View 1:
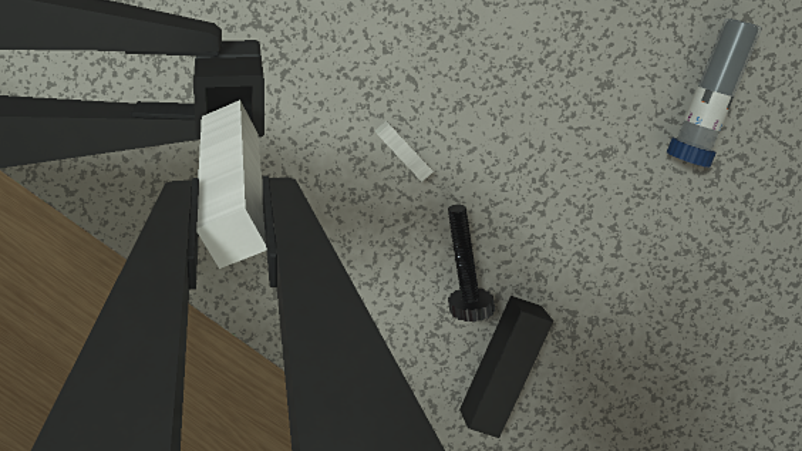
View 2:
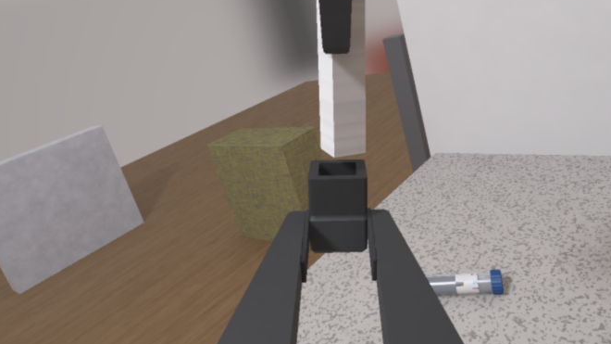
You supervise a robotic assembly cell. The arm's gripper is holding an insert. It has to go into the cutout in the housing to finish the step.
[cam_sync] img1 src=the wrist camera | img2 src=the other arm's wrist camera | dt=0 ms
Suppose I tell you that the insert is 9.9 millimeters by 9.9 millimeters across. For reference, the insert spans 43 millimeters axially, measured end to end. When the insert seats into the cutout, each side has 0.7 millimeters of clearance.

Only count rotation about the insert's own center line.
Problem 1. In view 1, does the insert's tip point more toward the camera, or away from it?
away

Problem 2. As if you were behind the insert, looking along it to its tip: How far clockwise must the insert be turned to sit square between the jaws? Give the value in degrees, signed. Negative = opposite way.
+24

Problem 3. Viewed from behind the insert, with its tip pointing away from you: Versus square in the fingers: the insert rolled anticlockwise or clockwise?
anticlockwise

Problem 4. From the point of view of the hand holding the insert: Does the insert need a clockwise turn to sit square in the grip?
yes

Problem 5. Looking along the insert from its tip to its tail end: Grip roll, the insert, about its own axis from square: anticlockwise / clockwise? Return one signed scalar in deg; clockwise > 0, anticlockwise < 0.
+24
